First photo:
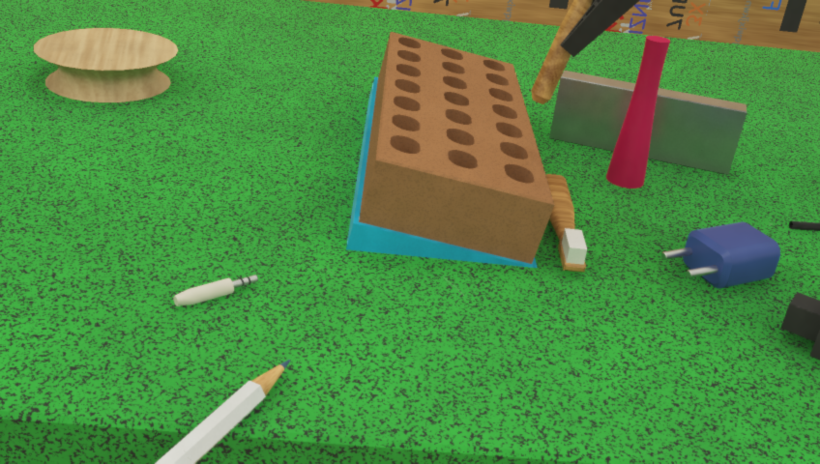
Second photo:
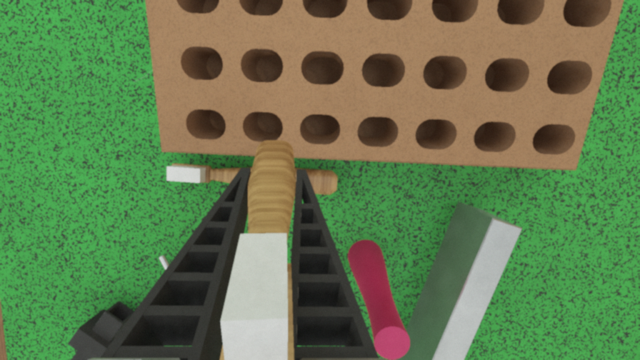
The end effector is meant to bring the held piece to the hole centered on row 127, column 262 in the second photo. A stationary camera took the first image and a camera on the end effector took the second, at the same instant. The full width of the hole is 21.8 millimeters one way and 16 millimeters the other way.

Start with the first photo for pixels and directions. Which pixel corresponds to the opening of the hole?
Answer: [513, 150]

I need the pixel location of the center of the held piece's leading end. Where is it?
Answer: [537, 101]

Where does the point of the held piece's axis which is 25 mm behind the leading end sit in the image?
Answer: [556, 59]

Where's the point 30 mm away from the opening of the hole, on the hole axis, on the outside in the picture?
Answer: [531, 101]

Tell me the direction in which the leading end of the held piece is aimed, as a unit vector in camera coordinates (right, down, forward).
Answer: [-0.37, 0.88, 0.31]

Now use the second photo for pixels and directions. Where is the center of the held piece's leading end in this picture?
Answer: [275, 148]

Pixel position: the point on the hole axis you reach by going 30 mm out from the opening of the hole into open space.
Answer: [248, 135]

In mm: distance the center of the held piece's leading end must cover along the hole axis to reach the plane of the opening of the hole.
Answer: 27 mm

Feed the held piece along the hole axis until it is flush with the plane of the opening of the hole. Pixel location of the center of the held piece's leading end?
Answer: [283, 139]

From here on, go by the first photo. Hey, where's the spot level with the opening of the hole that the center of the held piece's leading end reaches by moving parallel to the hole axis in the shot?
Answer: [522, 145]

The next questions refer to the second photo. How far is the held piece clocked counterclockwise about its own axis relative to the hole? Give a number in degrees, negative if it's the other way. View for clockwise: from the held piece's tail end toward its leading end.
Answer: -0.4

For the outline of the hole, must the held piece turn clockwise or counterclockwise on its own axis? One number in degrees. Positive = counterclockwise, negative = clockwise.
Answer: 0.4

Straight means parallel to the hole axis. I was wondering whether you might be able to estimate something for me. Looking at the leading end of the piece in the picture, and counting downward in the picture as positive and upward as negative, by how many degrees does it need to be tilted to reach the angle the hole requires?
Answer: +7.2°

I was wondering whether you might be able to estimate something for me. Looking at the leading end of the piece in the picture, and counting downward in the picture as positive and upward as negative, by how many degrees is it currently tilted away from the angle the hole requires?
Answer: -7.2°

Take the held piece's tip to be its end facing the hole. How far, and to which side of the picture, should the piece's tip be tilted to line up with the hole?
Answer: 7.8° to the right

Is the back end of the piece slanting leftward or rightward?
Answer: It slants rightward.

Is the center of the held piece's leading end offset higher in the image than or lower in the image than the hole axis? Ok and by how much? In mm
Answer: 7 mm lower

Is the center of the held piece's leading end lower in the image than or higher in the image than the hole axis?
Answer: Lower

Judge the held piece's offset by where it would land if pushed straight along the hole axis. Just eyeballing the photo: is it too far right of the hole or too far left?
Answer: It's too far right.

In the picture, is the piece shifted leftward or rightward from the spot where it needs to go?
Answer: It's shifted rightward.
